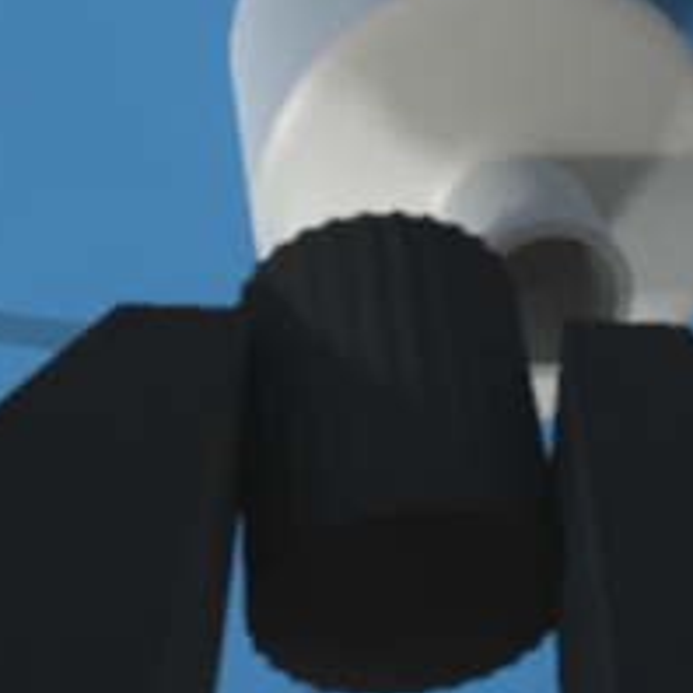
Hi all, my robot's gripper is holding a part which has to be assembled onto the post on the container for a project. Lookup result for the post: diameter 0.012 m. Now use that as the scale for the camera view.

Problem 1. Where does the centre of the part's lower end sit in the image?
(376, 311)
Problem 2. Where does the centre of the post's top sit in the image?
(549, 301)
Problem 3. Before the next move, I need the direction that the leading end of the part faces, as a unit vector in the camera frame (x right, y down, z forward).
[-0.13, -0.65, 0.75]
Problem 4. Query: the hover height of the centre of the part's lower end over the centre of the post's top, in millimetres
8 mm
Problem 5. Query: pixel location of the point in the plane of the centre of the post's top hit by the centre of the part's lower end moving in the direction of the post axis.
(360, 255)
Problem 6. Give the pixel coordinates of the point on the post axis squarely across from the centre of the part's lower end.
(577, 359)
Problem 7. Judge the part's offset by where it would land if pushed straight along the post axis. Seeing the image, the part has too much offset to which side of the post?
The left
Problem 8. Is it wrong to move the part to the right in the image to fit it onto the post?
No
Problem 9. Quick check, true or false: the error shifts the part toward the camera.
True
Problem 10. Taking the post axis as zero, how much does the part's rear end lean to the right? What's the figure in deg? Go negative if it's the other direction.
-9
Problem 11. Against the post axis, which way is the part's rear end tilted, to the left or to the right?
left
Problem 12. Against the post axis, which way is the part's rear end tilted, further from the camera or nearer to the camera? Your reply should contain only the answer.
further
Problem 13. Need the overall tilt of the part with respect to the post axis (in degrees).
21°
